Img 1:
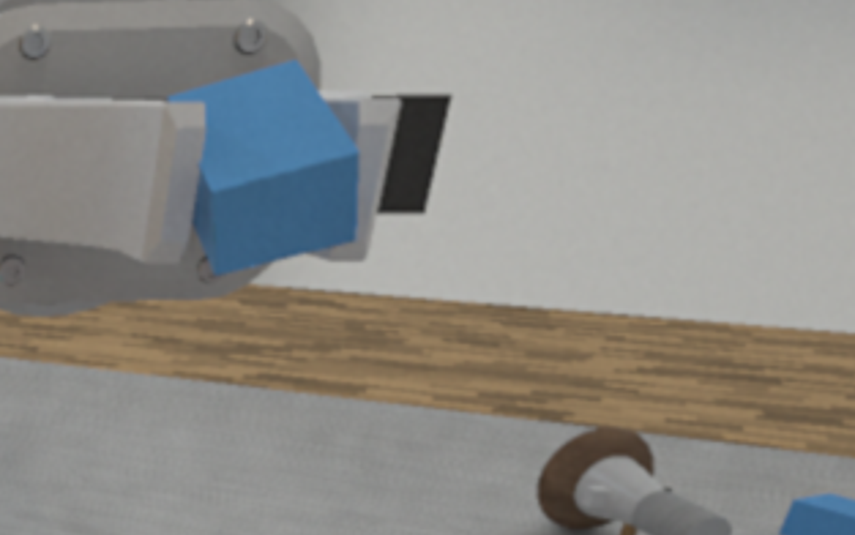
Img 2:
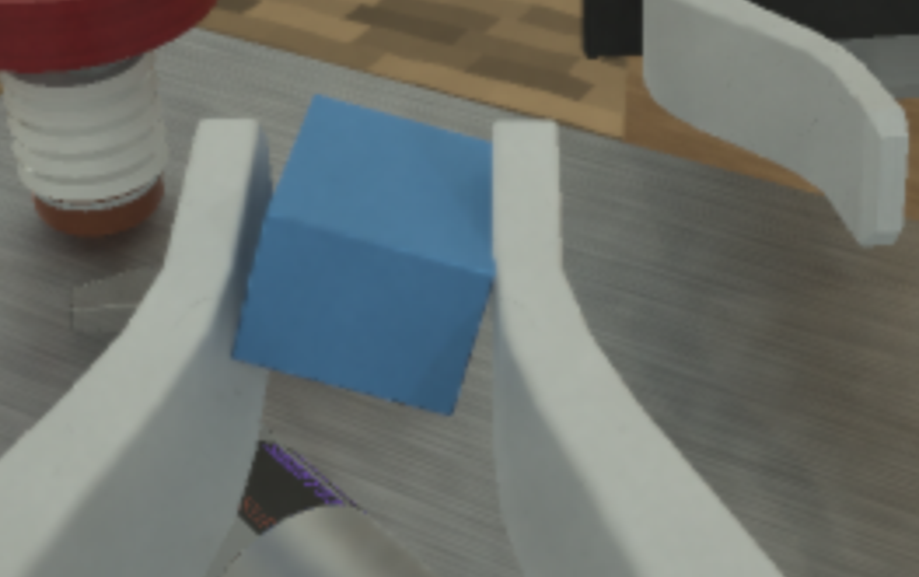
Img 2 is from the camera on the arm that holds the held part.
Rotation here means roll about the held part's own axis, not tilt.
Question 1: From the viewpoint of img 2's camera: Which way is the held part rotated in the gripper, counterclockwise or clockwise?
clockwise

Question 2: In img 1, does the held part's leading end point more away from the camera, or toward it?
toward

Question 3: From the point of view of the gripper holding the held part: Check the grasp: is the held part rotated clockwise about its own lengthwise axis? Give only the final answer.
yes
